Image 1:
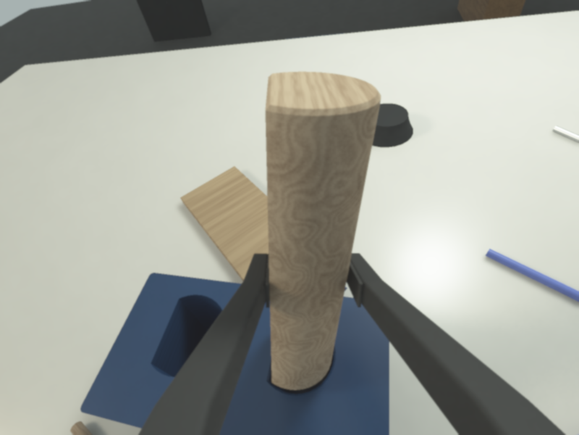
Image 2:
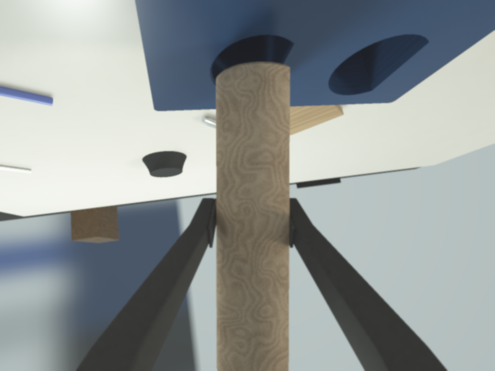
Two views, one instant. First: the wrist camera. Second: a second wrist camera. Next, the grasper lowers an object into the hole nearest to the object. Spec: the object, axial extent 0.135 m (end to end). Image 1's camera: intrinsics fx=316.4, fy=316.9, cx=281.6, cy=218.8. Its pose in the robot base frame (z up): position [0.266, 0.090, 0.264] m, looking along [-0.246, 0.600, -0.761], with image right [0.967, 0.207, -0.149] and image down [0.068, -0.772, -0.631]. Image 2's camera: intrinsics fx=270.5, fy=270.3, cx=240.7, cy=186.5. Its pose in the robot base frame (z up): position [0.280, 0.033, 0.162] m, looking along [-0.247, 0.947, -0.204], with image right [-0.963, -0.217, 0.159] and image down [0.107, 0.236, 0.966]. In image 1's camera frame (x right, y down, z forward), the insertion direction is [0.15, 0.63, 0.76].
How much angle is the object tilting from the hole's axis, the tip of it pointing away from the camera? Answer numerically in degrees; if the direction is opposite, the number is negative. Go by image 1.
-10
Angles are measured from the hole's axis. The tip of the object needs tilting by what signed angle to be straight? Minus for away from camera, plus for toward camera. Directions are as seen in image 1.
-10°
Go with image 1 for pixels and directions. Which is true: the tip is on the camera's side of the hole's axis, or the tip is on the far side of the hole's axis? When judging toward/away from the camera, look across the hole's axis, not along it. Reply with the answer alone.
camera's side
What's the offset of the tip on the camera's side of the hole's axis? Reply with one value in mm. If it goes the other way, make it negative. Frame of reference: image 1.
2.0
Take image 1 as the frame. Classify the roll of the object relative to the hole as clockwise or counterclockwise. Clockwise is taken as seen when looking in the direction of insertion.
counterclockwise
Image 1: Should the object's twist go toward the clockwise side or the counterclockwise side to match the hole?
clockwise
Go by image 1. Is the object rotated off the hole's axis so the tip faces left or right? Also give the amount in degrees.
left, 13 degrees
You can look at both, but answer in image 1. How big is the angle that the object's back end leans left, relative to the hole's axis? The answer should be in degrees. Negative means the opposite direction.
-13
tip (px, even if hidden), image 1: (293, 352)
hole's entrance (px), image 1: (296, 351)
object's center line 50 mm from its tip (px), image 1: (297, 289)
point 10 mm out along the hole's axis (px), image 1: (294, 345)
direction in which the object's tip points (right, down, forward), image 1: [-0.01, 0.80, 0.60]
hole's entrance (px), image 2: (254, 69)
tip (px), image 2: (259, 79)
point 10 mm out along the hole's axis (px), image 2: (258, 88)
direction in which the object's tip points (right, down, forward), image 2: [0.00, -1.00, -0.02]
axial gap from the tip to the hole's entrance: 7.1 mm
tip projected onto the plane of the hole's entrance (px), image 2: (256, 66)
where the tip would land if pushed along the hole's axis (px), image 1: (295, 356)
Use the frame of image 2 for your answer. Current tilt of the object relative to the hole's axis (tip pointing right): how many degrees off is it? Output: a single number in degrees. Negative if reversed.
11
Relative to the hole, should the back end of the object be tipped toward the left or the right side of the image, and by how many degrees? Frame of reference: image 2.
Toward the right side, 11 degrees
